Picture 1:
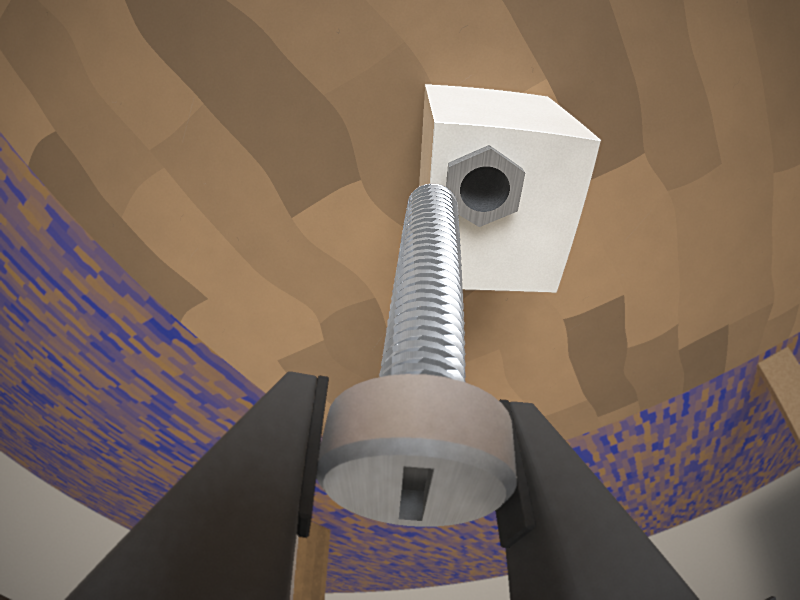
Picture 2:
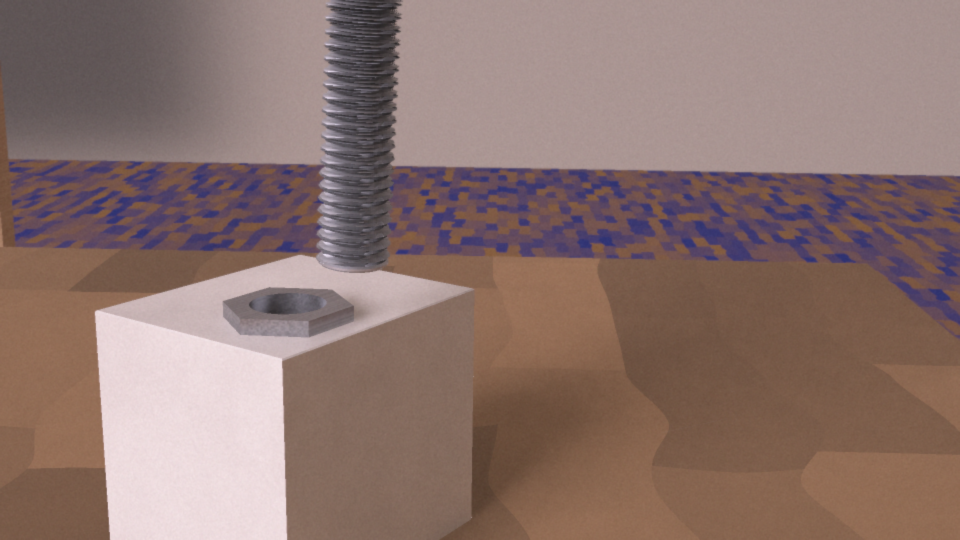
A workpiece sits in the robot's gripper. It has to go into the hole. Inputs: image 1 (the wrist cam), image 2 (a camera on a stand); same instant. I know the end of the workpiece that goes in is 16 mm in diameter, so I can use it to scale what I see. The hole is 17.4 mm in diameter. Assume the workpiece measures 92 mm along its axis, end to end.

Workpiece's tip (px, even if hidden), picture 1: [432, 205]
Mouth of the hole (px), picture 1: [485, 189]
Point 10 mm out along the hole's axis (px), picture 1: [490, 203]
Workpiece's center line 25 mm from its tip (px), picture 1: [430, 248]
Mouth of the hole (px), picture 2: [287, 303]
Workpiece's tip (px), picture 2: [352, 262]
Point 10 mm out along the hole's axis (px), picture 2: [286, 260]
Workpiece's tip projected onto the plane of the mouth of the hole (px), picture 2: [353, 317]
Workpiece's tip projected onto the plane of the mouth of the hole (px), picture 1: [430, 188]
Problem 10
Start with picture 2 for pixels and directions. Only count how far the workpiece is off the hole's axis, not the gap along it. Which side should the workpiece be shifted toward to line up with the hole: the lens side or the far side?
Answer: the far side
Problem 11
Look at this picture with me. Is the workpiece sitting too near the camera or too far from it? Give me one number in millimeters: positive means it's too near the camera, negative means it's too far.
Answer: +12.0 mm
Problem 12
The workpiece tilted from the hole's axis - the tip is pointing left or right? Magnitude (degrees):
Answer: 2.9° left
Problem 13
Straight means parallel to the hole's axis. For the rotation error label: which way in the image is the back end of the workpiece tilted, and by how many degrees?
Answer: Right, 2.9°
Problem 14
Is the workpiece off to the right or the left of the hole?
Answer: It's off to the right.
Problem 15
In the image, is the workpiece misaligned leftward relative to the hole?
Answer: No
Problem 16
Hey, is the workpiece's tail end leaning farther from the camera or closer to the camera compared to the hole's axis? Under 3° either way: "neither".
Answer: Closer
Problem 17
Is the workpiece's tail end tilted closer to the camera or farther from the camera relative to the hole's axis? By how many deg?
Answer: 3.6° closer
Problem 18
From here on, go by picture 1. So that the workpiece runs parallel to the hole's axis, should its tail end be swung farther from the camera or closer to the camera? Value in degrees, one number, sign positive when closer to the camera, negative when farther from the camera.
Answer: -2.2
